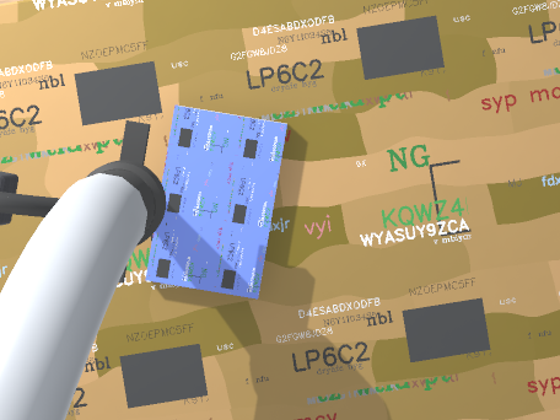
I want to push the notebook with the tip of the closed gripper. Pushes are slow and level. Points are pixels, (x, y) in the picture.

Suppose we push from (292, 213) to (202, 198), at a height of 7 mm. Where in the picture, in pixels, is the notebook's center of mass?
(216, 201)

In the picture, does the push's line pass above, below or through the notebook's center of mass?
Through it

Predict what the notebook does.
It slides along with almost no turn.
